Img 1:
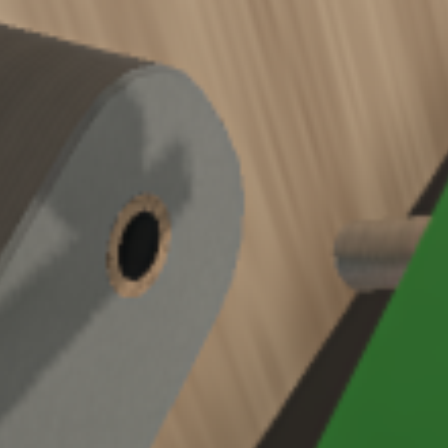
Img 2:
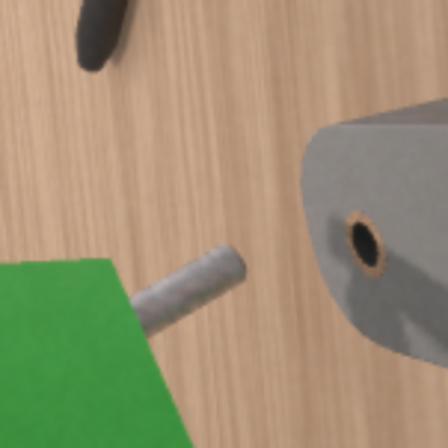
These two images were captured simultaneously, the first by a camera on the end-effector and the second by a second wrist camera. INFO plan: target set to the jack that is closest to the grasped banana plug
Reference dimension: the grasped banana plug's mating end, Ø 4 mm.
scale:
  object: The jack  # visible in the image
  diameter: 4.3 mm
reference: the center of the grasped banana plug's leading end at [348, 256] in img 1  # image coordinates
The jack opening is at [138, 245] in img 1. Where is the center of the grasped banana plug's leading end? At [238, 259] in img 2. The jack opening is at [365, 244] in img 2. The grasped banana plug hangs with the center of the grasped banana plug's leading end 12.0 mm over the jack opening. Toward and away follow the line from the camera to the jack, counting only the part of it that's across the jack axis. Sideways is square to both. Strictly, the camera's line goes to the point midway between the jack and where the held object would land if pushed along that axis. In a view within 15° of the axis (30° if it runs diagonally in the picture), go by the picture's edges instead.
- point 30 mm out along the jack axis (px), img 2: [80, 323]
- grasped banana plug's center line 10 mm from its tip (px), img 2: [150, 311]
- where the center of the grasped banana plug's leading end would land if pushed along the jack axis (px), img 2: [343, 230]
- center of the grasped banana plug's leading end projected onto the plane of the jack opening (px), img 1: [169, 209]
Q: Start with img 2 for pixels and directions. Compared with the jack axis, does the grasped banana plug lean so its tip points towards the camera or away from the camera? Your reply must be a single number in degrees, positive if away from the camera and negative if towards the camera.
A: -12
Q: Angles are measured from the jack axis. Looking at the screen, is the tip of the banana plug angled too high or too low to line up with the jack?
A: Too high
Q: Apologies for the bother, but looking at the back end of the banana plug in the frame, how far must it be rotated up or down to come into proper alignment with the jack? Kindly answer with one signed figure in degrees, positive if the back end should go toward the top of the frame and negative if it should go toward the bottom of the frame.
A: +14°
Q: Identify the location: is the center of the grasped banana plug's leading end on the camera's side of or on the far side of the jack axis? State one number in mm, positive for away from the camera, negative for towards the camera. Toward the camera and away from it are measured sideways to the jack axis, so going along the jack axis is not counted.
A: 3
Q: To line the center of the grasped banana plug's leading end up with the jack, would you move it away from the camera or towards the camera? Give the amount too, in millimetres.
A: towards, 3 mm
